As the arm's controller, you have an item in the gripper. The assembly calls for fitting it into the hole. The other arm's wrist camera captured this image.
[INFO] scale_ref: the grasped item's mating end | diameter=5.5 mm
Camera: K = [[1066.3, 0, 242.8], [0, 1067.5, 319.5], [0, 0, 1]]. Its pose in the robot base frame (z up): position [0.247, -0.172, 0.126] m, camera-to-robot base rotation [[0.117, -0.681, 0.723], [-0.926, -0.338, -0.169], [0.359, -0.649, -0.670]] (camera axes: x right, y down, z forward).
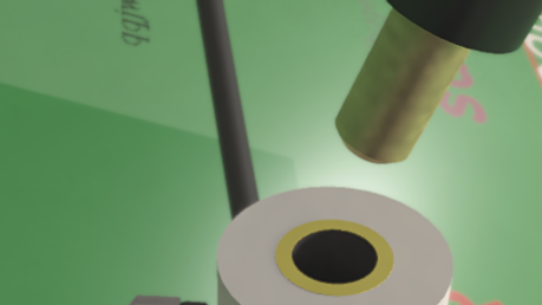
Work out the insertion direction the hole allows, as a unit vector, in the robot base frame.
[0.00, -0.36, -0.93]

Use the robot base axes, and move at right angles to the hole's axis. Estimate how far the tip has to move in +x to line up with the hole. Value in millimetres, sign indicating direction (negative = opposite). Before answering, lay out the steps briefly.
Move right ≈ -1.6 mm, along [-0.01, -0.93, 0.36]
Move away from the camera ≈ -0.5 mm, along [1.00, -0.01, 0.00]
x: -1.6 × -0.01 + -0.5 × 1.0 = -0.5 mm
=> -0.5

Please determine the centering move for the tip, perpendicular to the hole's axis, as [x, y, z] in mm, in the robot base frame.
[-0.5, 1.5, -0.6]

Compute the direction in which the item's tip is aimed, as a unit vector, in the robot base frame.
[-0.04, -0.01, -1.00]

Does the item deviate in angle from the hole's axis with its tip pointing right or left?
Left

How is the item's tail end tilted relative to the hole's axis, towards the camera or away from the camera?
Away

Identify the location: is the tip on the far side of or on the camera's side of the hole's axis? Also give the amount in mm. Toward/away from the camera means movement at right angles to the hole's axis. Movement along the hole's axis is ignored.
0.5 mm to the far side

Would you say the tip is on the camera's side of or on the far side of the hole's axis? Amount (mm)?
0.5 mm to the far side
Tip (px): (367, 145)
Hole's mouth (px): (334, 256)
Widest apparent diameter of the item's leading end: 57 px
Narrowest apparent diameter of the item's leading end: 28 px
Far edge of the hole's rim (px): (337, 229)
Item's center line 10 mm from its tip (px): (437, 16)
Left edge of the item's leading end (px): (340, 135)
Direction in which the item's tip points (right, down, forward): [-0.36, 0.68, 0.64]
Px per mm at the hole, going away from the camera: 8.8
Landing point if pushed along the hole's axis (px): (356, 253)
